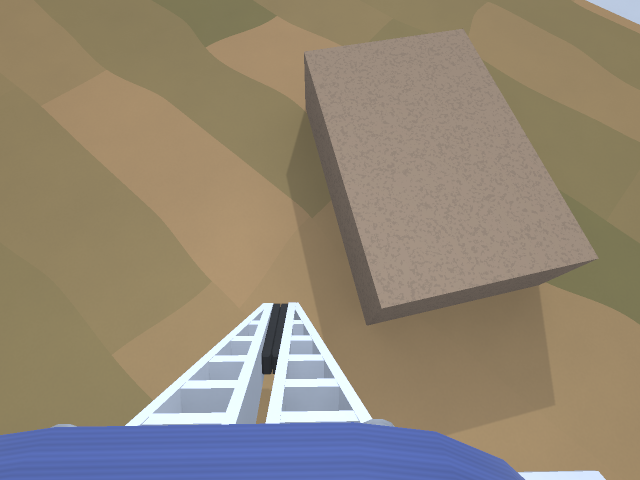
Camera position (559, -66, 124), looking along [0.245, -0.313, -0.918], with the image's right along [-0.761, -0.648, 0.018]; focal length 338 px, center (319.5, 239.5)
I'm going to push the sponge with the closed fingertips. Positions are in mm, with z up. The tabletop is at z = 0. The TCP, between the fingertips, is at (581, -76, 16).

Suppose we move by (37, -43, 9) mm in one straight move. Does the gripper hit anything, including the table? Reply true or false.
false

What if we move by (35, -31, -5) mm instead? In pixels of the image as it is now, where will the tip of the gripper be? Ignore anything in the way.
(271, 192)
